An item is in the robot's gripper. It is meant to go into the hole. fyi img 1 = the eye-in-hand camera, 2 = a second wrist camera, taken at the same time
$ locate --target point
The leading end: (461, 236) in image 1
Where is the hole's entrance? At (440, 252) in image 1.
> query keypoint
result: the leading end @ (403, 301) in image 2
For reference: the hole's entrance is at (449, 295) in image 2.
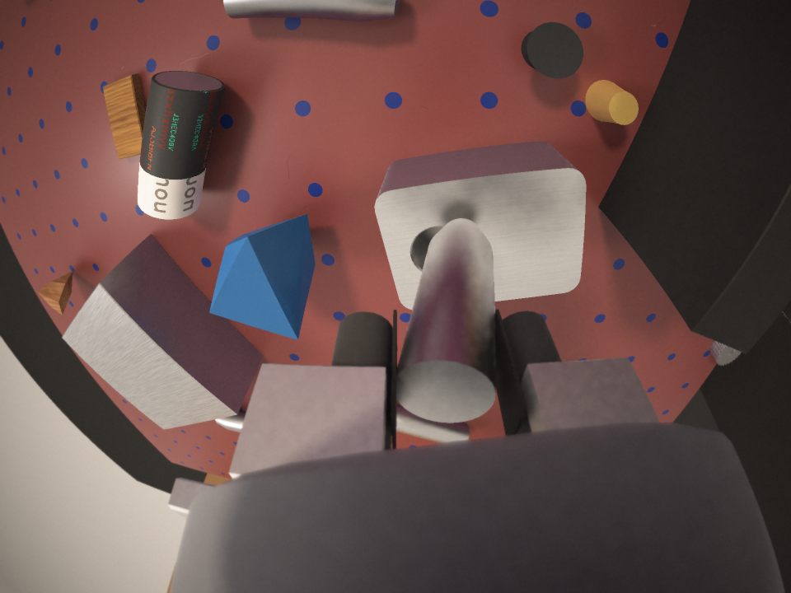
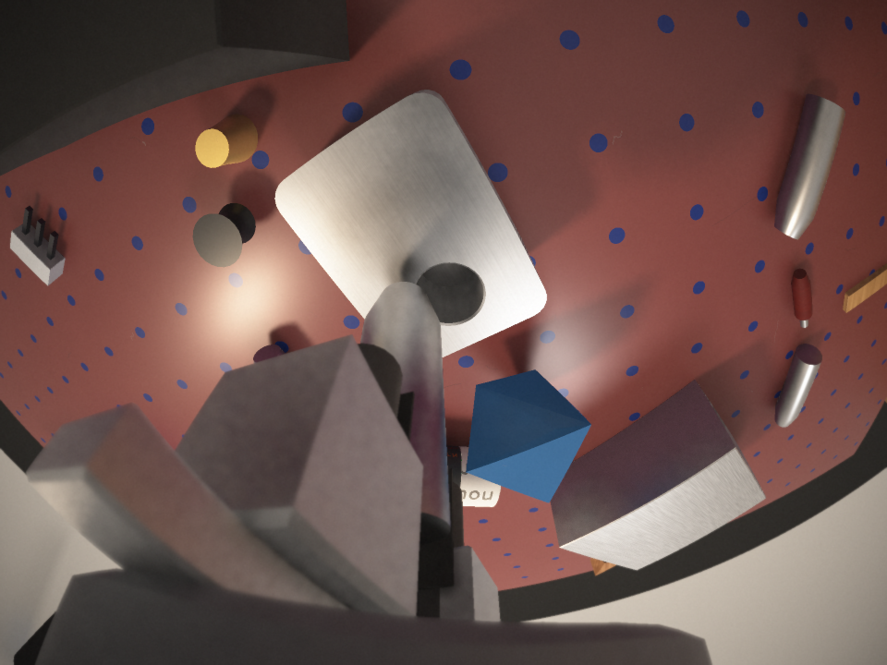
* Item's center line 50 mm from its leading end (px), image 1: (450, 344)
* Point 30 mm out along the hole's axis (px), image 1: (440, 305)
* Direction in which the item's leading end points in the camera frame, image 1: [0.19, -0.60, 0.78]
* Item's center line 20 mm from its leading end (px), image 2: (400, 352)
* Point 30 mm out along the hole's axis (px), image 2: (451, 361)
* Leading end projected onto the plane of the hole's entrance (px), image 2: (405, 287)
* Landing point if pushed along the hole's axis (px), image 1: (460, 226)
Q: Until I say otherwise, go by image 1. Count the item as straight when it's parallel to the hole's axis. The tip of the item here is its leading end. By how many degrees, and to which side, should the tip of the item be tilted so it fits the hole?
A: 6° to the left
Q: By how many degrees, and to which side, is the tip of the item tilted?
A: 6° to the right
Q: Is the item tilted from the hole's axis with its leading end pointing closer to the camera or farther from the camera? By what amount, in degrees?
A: Farther, 1°
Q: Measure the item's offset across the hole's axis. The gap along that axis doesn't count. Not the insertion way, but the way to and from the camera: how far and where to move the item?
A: 10.3 mm farther from the camera
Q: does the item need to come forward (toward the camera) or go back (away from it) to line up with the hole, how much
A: back, 10.3 mm
